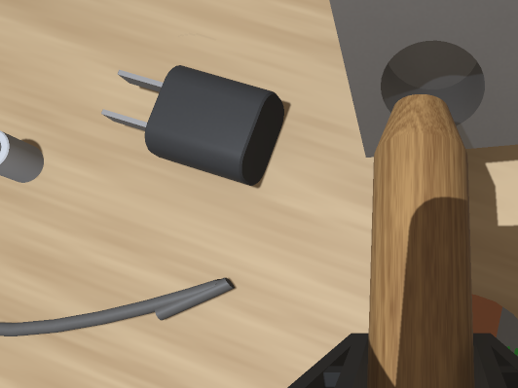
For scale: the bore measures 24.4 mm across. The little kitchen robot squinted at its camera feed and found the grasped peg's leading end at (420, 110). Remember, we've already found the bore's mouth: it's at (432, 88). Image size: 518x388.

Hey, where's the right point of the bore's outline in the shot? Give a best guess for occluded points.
(484, 88)

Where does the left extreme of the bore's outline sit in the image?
(380, 88)

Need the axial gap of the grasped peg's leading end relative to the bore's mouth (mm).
11.4 mm

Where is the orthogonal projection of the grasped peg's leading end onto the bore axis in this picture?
(433, 117)

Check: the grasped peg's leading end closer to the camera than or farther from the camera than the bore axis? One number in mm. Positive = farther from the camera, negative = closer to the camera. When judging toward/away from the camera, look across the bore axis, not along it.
-2.0

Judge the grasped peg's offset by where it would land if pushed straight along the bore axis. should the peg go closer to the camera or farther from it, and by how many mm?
farther from the camera, 2.0 mm

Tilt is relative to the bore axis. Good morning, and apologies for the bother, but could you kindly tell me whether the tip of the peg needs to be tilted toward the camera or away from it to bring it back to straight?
Away

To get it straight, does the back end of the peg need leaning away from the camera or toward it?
Toward the camera
